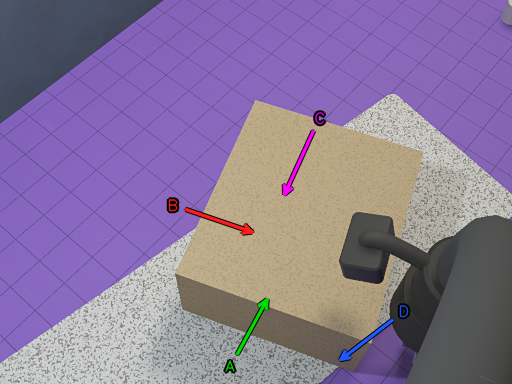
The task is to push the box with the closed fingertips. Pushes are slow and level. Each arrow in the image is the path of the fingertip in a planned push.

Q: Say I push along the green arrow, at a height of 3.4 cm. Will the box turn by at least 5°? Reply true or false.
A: false
